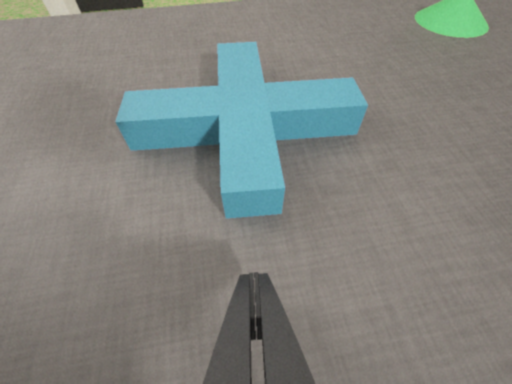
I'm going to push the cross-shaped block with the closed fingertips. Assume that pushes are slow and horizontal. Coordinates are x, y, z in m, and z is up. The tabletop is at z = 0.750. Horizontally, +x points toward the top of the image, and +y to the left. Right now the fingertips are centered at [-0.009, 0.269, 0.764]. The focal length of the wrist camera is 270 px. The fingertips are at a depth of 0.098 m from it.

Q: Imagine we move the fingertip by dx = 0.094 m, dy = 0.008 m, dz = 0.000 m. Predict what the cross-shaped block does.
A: It slides along with almost no turn.
